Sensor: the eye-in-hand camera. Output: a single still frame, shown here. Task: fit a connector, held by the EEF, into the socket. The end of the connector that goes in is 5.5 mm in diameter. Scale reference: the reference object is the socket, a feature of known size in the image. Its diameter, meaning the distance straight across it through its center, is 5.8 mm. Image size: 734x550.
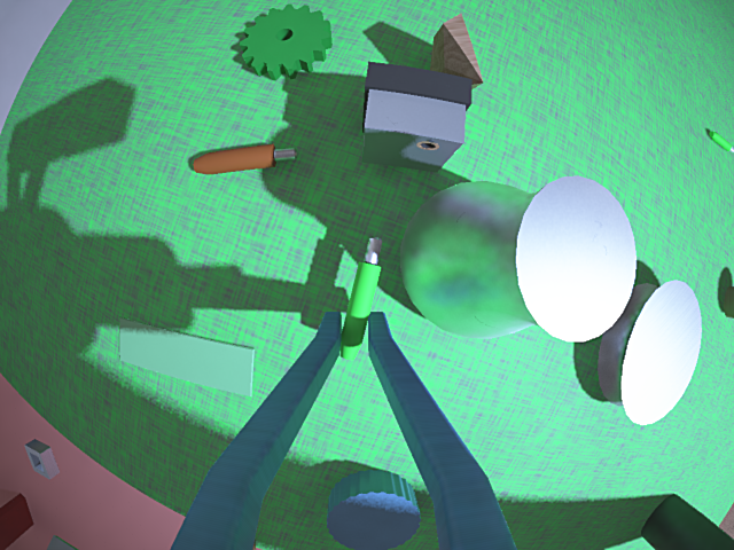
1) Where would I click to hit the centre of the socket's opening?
(428, 145)
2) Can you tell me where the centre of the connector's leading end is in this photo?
(376, 238)
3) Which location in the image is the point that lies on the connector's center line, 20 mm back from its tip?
(364, 286)
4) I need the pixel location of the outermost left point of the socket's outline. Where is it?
(420, 144)
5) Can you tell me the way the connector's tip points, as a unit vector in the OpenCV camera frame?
[0.24, -0.97, 0.00]
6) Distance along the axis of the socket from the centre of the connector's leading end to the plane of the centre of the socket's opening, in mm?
36.0 mm
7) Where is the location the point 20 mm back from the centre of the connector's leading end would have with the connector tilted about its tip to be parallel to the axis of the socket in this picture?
(370, 287)
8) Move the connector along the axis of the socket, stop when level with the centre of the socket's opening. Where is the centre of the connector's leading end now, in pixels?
(385, 153)
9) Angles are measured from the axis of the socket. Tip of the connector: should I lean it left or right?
Left.
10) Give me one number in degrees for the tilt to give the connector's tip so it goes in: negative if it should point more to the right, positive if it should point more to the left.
+7°
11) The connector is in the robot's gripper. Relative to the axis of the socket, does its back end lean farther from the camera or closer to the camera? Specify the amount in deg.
3 degrees closer
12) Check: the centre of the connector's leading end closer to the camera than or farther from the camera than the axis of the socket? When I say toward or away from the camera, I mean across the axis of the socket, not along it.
farther
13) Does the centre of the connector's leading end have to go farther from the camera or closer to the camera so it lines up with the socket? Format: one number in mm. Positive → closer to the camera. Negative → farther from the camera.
13.8
